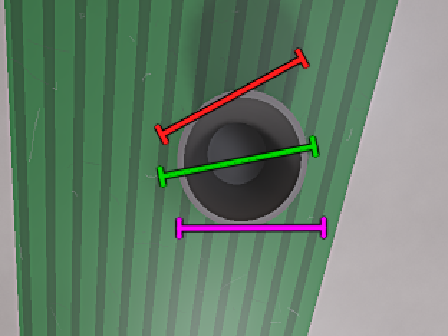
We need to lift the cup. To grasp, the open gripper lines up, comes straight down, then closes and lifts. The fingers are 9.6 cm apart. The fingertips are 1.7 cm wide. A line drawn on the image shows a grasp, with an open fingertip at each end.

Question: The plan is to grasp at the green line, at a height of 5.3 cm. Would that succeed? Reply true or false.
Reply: true
